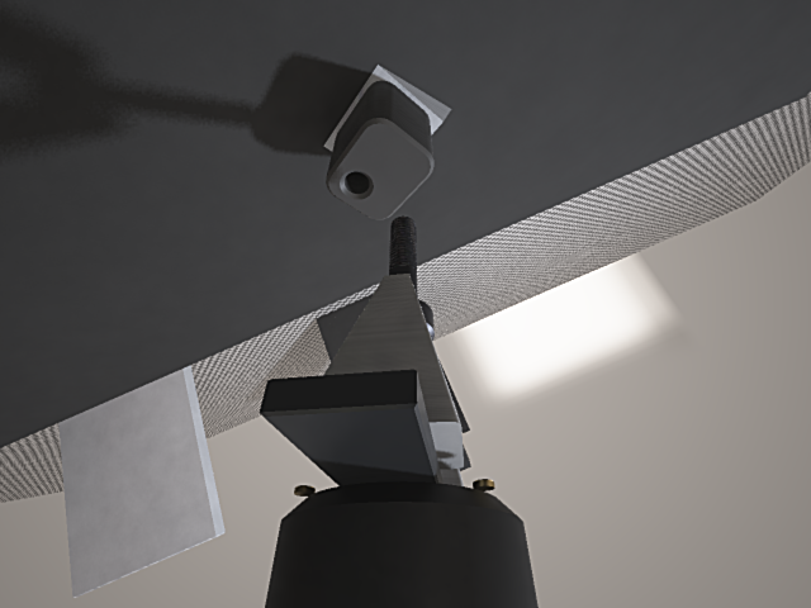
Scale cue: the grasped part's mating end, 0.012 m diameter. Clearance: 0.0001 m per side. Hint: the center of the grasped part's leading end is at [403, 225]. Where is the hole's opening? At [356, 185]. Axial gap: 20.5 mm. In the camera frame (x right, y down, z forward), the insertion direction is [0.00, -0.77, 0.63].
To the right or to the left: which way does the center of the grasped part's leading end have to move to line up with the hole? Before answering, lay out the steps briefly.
Tip at [403, 225], hole at [356, 185]
Gap along the axis ≈ 20.5 mm
Pushed straight in, it lands at [403, 199]
Its miss has a component of 47.4 px to the right
Scale that way ≈ 2.04 px/mm
Offset = 47.4 / 2.04 = 23.2 mm
So: left
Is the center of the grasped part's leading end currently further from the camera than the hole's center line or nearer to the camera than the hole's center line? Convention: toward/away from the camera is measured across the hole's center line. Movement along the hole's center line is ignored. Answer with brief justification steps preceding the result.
Tip at [403, 225], hole at [356, 185]
Gap along the axis ≈ 20.5 mm
Pushed straight in, it lands at [403, 199]
Its miss has a component of 9.6 px further from the camera
Scale that way ≈ 1.75 px/mm
Offset = 9.6 / 1.75 = 5.5 mm
So: further
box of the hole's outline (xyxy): [344, 174, 369, 196]
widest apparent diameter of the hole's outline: 26 px
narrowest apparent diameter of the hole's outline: 22 px
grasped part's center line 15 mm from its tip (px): [403, 247]
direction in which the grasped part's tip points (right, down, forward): [0.00, -0.77, 0.63]
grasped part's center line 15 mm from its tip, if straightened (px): [403, 247]
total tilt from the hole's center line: 0 degrees
